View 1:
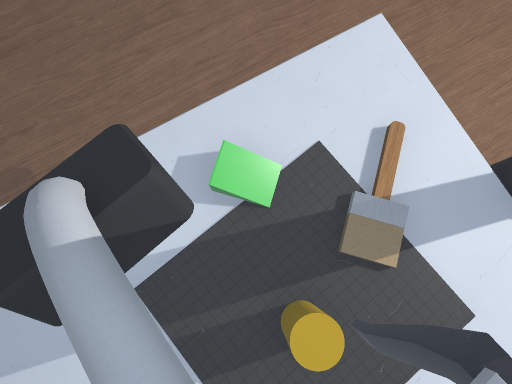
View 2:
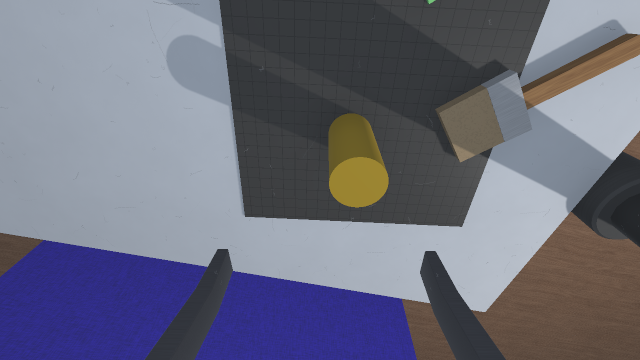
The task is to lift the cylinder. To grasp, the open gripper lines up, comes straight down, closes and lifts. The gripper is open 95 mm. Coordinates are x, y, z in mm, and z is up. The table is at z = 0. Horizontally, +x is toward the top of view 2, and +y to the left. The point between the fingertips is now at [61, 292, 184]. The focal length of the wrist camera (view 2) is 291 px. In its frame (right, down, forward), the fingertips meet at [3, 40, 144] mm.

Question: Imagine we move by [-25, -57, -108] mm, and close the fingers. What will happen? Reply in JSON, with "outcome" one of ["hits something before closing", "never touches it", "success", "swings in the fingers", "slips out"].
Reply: {"outcome": "hits something before closing"}
